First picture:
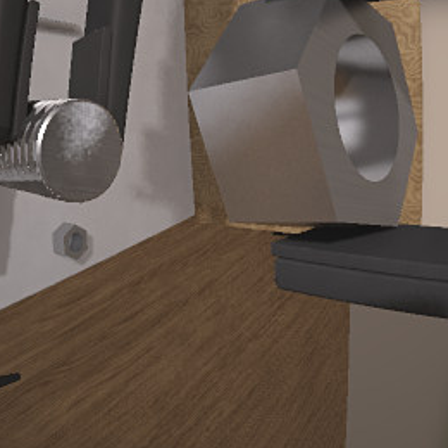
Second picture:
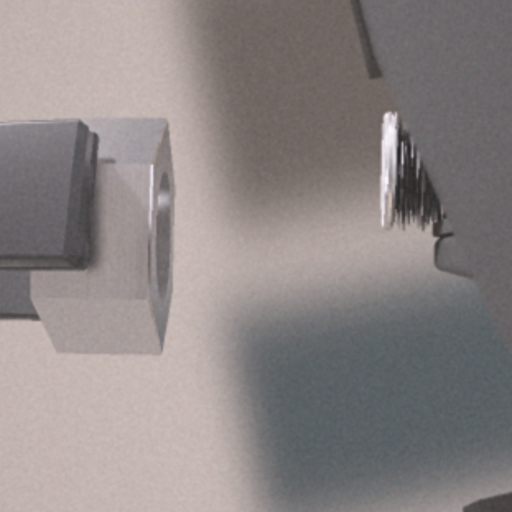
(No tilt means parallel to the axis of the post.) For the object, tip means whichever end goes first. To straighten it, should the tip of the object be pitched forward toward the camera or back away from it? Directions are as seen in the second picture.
The tip should be pitched forward toward the camera.
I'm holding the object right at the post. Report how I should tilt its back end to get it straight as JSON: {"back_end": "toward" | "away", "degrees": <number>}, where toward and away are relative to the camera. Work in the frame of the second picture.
{"back_end": "away", "degrees": 7}
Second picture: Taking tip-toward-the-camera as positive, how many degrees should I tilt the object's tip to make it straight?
7 degrees
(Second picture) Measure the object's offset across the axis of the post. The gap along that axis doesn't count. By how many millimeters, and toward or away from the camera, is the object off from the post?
8.7 mm toward the camera.
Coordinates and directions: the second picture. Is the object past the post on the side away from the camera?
No
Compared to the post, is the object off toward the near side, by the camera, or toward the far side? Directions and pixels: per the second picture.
Toward the near side, 8.7 mm.
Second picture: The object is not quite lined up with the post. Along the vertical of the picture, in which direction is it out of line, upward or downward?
Downward
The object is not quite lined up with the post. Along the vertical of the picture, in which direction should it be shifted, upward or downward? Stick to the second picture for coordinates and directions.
Upward
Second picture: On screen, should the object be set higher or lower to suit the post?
higher
